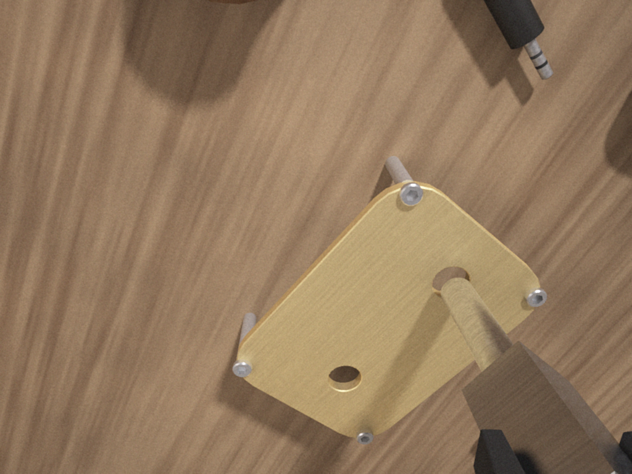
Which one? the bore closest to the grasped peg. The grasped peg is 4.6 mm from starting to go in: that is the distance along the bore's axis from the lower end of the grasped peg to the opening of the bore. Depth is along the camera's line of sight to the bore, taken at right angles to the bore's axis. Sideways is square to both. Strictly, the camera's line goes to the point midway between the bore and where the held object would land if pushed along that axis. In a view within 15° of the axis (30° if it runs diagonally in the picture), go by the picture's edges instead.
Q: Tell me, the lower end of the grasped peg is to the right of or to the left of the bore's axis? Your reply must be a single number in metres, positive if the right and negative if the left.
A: 0.0002
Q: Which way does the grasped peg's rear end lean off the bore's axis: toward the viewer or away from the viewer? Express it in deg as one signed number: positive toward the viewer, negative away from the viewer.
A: 6
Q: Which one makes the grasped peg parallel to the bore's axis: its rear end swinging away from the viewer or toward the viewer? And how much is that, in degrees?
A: away, 6 degrees
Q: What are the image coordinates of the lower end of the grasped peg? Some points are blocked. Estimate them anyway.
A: (456, 291)
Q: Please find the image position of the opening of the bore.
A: (451, 283)
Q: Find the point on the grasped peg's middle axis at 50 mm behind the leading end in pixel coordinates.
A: (530, 409)
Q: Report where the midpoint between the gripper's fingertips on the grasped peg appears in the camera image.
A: (557, 446)
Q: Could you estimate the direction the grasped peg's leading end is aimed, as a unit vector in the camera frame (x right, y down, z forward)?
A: [0.00, -0.36, 0.93]
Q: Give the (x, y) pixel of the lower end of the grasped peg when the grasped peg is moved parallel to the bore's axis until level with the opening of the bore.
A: (452, 283)
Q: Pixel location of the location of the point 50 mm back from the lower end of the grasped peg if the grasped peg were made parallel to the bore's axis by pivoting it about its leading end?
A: (532, 428)
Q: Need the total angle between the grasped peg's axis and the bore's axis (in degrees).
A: 6 degrees
